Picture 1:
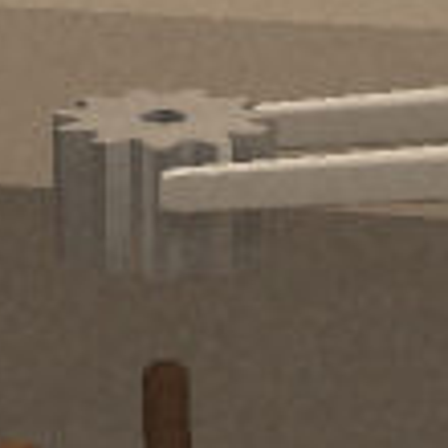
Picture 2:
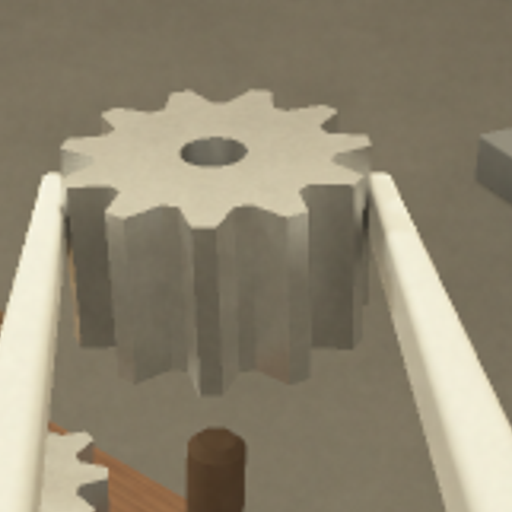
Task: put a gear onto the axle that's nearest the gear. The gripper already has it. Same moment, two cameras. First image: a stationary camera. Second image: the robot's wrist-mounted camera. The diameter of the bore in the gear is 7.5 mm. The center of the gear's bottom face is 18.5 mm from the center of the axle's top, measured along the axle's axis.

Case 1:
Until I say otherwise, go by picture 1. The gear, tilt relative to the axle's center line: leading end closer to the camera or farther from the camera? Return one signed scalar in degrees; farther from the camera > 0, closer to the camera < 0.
3.3

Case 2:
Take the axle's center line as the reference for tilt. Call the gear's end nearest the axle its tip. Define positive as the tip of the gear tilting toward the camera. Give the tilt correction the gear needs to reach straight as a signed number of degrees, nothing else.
3.3

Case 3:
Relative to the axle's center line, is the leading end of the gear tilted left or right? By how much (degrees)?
0.9° left

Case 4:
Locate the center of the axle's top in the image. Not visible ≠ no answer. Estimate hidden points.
(165, 363)

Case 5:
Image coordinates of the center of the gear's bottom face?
(164, 245)

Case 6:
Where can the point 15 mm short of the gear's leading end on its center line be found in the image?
(163, 150)

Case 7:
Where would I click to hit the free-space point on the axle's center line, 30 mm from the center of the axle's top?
(162, 171)

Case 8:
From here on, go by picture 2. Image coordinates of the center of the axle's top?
(216, 438)

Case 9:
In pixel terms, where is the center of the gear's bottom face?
(219, 309)

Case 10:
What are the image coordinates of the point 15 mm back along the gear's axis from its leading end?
(215, 194)

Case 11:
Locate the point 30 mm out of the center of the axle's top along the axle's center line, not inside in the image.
(223, 221)

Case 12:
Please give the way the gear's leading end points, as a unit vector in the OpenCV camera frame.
[0.06, 0.89, 0.46]

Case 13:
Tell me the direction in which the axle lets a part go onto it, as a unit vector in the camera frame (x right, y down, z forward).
[0.00, 0.89, 0.45]

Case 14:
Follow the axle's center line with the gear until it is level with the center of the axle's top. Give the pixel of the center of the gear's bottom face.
(216, 439)

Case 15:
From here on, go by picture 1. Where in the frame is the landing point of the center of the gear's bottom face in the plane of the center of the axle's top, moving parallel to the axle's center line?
(166, 364)

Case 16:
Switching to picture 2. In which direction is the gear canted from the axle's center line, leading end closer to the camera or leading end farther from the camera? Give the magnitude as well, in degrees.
0.4° farther
